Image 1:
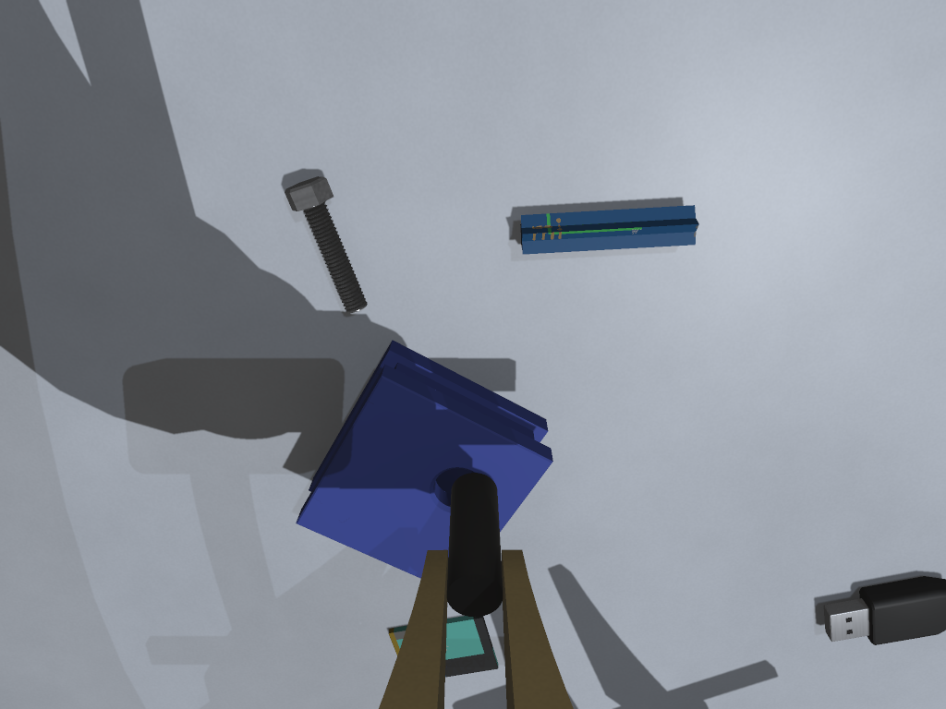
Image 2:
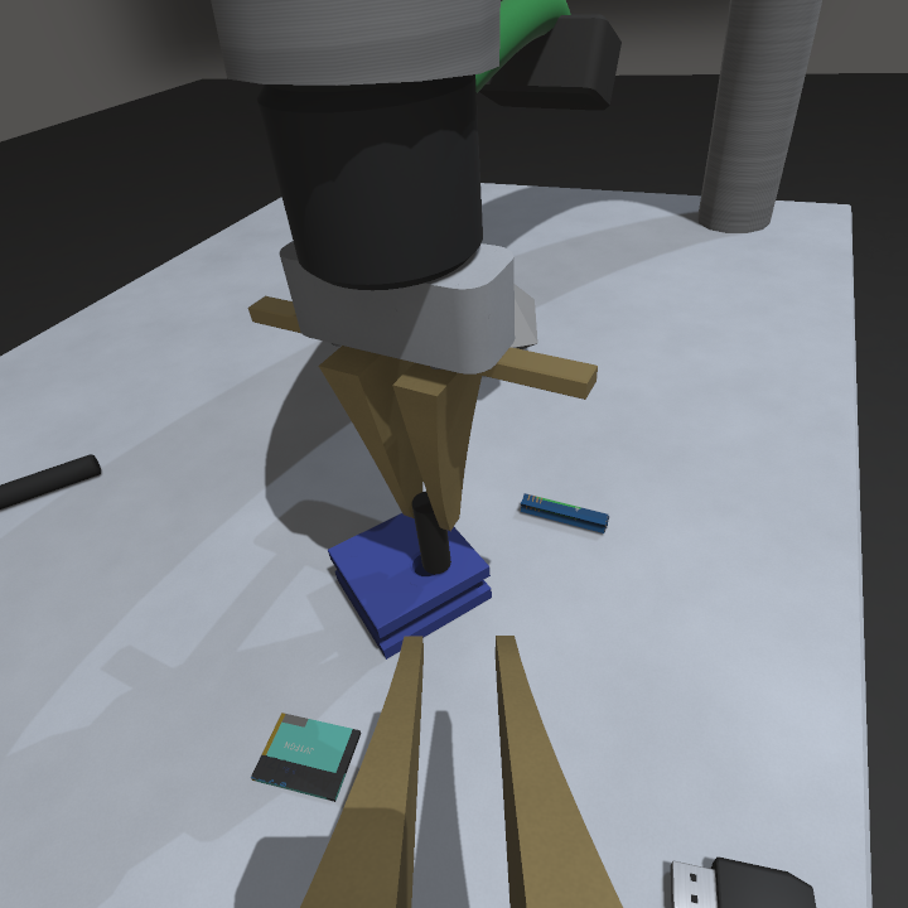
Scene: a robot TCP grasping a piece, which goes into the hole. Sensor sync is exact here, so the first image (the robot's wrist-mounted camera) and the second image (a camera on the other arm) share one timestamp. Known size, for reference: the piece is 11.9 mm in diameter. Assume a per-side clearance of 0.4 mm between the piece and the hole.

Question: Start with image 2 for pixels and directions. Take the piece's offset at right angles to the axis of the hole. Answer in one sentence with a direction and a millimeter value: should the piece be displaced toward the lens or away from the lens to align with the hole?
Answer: It should be displaced 2.0 mm away from the lens.
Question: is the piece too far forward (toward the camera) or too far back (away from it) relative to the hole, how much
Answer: too far forward, 2.0 mm
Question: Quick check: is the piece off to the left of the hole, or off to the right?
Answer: It's off to the right.
